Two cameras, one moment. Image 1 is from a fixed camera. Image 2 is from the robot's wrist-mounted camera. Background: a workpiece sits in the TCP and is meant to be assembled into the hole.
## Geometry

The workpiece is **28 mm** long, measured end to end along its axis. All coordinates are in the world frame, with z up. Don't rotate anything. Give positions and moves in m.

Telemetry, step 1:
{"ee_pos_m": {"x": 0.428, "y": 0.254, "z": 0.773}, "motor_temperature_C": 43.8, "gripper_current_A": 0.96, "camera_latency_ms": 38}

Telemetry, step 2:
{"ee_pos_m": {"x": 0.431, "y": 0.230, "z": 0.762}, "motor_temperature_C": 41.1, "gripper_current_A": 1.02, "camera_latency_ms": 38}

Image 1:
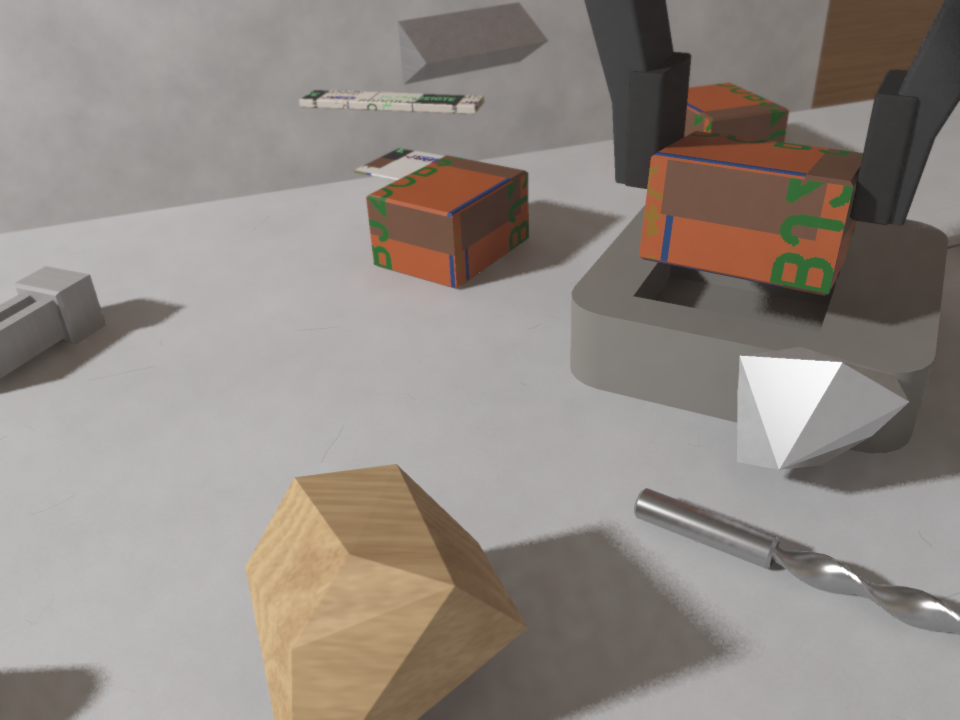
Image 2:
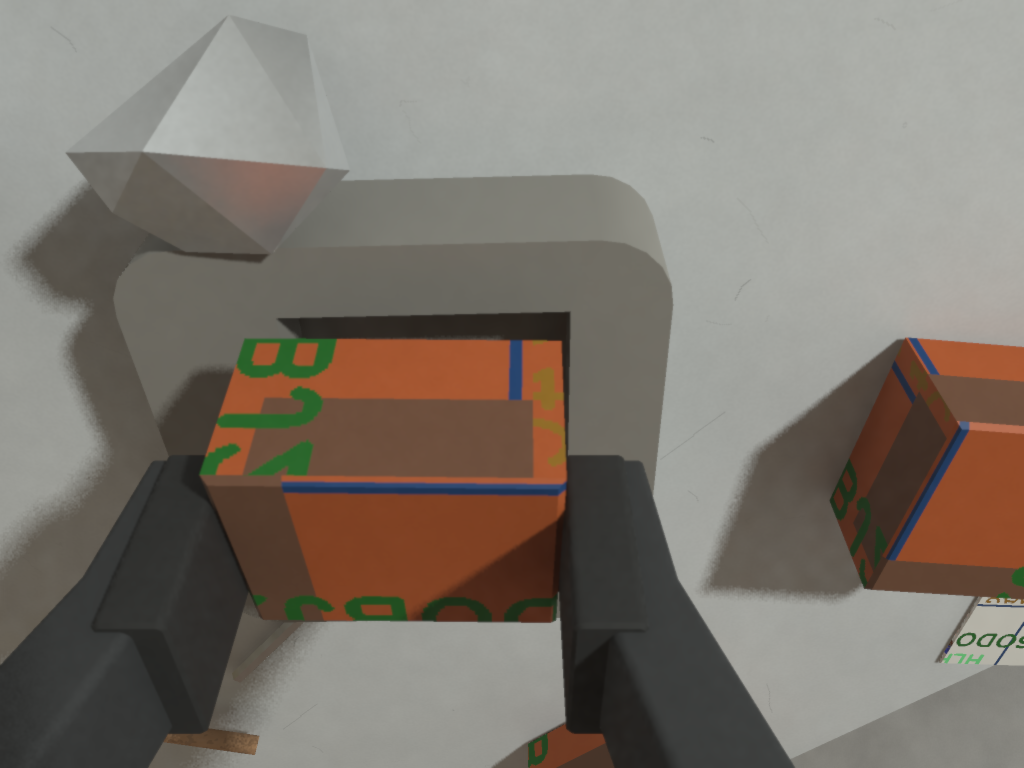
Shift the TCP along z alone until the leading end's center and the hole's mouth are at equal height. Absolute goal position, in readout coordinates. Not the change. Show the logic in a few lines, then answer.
Now at {"x": 0.431, "y": 0.230, "z": 0.762}
Move by {"x": 0.000, "y": 0.000, "z": -0.011}
x: 0.431 + 0.000 = 0.431
y: 0.230 + 0.000 = 0.230
z: 0.762 - 0.011 = 0.751
=> {"x": 0.431, "y": 0.230, "z": 0.751}
